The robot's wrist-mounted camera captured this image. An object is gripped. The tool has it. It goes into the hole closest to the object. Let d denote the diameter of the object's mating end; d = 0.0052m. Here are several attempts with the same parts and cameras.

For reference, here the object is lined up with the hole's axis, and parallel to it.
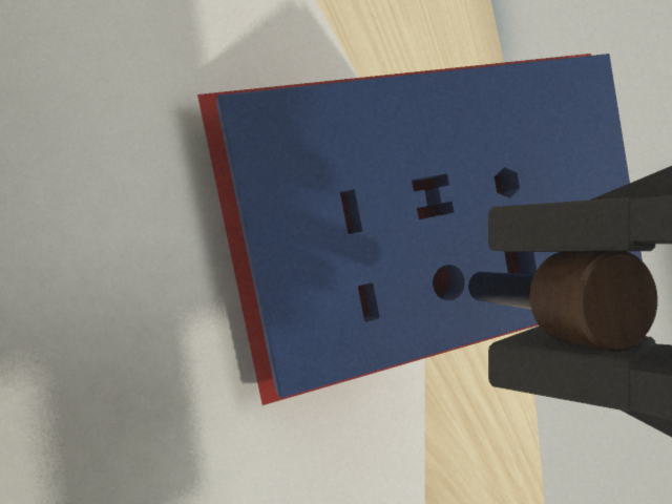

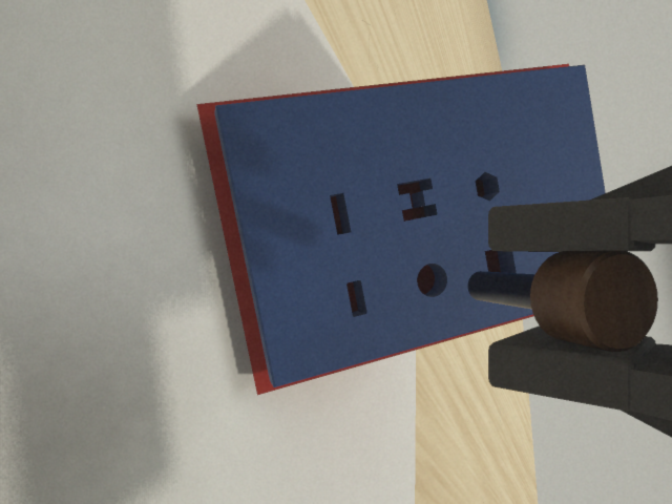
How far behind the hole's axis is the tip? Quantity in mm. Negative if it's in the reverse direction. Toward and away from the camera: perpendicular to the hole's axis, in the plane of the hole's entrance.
0.0
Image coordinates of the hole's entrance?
[432, 280]

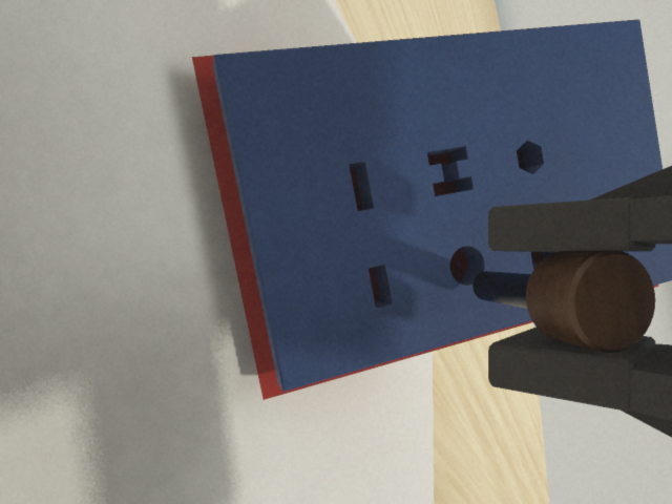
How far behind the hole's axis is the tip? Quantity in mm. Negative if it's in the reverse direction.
1.9
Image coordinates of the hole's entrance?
[467, 265]

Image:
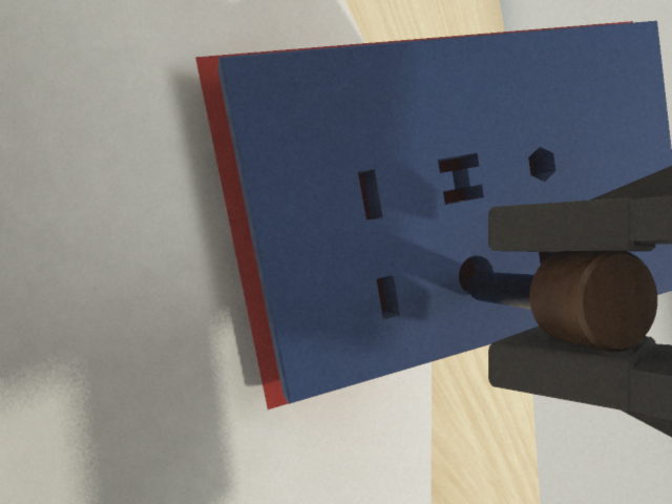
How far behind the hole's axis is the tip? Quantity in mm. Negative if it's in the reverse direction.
0.4
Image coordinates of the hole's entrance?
[476, 275]

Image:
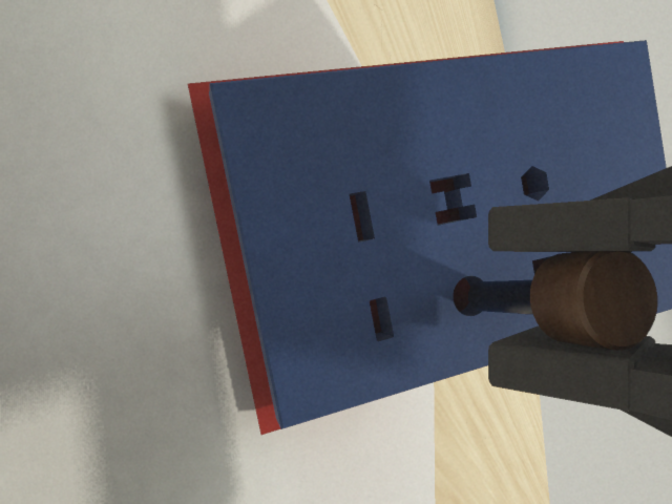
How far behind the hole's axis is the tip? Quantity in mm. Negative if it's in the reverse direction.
1.4
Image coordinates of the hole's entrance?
[471, 296]

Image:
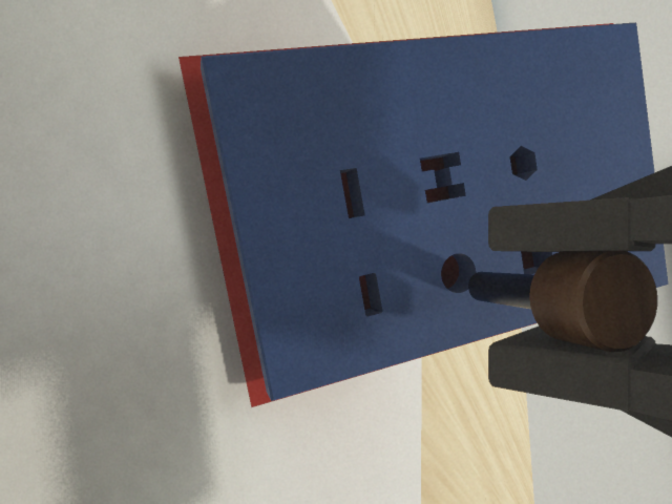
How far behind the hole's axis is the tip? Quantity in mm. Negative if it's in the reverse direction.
3.0
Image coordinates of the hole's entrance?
[458, 273]

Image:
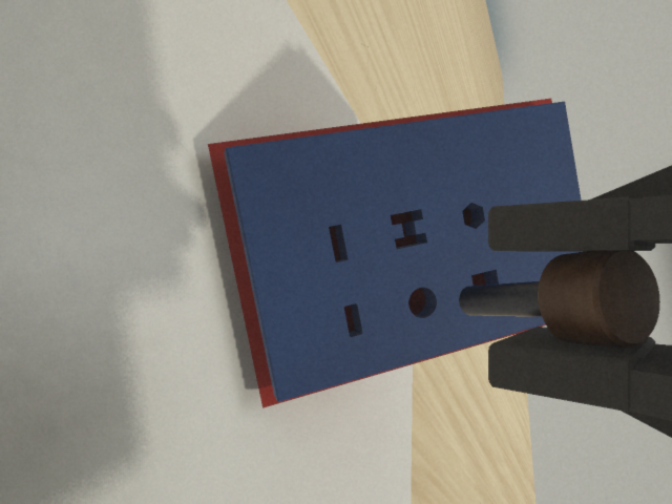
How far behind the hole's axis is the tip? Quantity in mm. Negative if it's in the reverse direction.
-4.5
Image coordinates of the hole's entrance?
[422, 302]

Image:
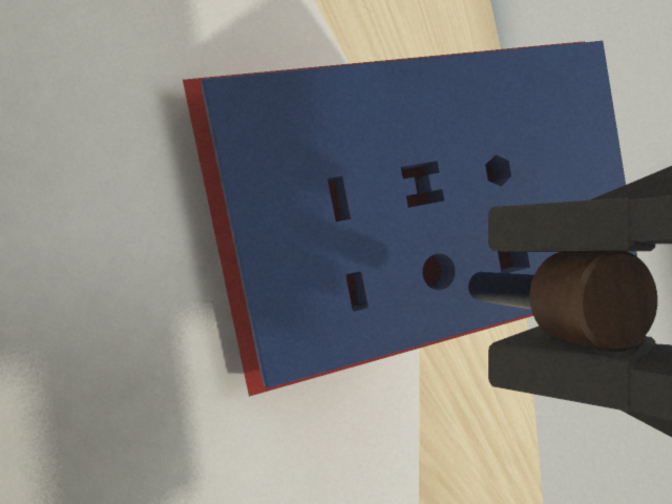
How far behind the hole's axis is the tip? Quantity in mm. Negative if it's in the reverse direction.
2.8
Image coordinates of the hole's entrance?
[439, 271]
